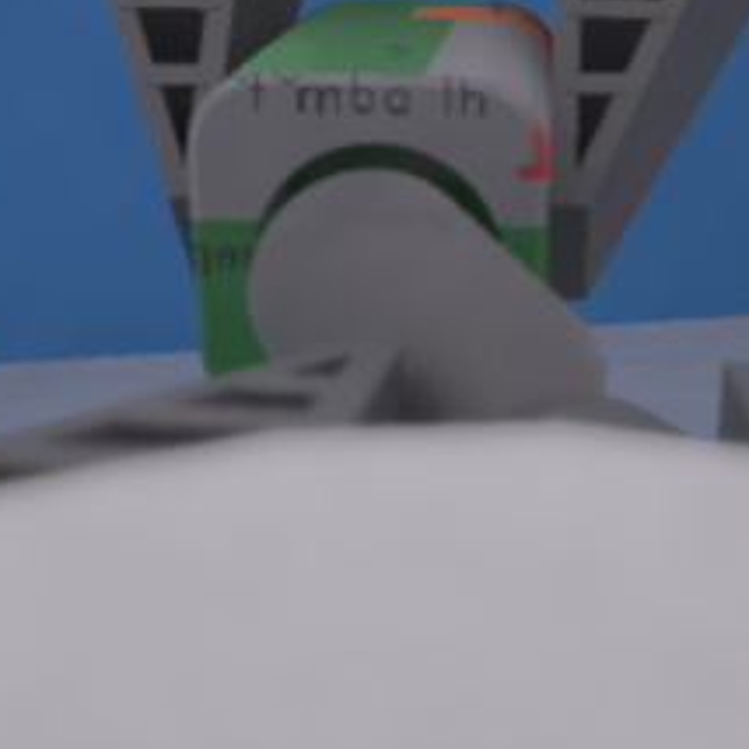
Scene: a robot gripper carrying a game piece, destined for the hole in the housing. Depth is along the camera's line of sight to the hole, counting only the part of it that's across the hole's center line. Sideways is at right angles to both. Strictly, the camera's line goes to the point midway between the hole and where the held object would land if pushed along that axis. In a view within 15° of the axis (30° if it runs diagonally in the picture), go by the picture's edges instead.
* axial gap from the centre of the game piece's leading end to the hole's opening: 11.9 mm
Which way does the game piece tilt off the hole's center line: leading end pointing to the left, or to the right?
left
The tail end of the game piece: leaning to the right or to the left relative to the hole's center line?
right
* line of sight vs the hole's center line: 18°
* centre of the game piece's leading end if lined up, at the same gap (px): [363, 301]
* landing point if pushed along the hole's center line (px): [381, 250]
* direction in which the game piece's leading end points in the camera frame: [-0.34, -0.32, 0.88]
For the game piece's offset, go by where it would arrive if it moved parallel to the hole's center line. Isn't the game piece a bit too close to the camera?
Yes
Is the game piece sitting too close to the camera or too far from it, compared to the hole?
Too close
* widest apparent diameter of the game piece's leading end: 228 px
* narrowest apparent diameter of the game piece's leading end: 210 px
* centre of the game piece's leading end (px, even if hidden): [366, 284]
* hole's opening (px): [378, 267]
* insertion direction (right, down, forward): [0.01, -0.32, 0.95]
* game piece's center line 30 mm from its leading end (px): [452, 394]
